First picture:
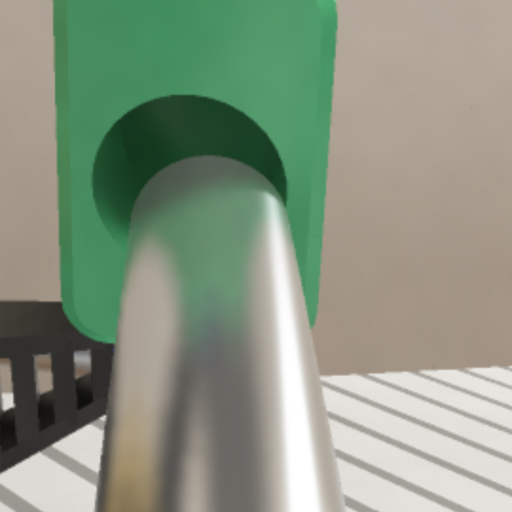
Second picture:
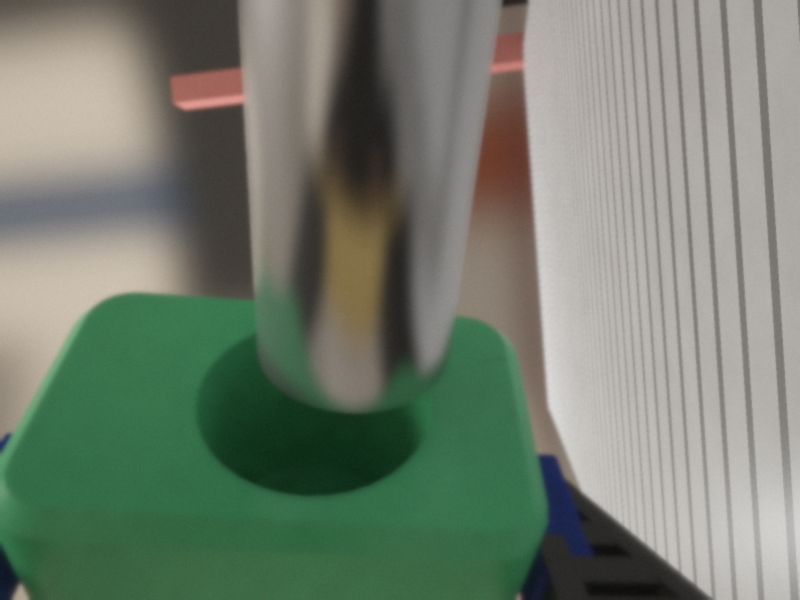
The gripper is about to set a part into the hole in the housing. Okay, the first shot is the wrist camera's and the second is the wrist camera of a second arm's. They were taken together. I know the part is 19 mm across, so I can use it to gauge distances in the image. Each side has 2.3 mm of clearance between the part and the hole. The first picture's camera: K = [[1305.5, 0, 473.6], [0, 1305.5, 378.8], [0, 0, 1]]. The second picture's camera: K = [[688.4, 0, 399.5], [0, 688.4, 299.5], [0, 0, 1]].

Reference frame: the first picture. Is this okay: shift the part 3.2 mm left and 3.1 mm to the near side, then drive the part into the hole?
Not yet. Swing the part's tail end 4 deg left and 2 deg to the far side, pivoting on its tip. Then make that move, and slide it straight in.
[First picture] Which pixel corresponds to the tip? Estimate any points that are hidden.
[210, 226]
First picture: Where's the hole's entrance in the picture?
[190, 189]
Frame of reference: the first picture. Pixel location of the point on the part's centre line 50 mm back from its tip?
[217, 412]
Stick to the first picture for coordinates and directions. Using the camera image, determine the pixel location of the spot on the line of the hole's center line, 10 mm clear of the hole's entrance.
[184, 217]
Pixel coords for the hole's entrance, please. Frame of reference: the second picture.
[316, 398]
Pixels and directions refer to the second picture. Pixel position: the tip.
[354, 361]
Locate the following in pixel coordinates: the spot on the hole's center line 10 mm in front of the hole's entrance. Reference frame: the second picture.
[318, 324]
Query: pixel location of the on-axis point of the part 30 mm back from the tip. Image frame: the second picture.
[367, 63]
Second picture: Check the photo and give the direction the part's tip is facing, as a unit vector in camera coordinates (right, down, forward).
[-0.07, 0.82, 0.57]
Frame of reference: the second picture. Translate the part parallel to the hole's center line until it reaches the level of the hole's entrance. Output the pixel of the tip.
[352, 381]
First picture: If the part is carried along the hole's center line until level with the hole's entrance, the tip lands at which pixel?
[212, 217]
